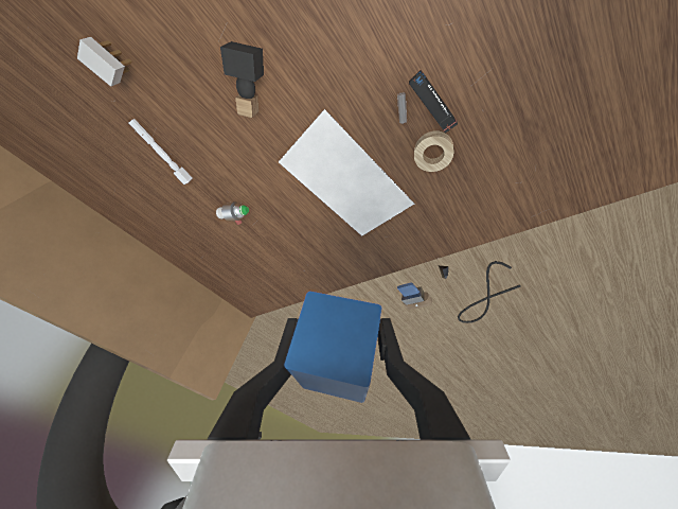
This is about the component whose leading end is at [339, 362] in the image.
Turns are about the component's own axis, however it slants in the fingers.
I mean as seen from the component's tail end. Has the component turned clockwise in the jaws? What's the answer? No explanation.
yes

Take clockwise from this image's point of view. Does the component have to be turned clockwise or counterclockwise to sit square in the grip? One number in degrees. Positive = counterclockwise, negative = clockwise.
13

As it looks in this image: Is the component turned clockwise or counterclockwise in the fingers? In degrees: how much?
13° clockwise

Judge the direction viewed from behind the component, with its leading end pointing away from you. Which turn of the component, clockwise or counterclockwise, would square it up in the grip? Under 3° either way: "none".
counterclockwise
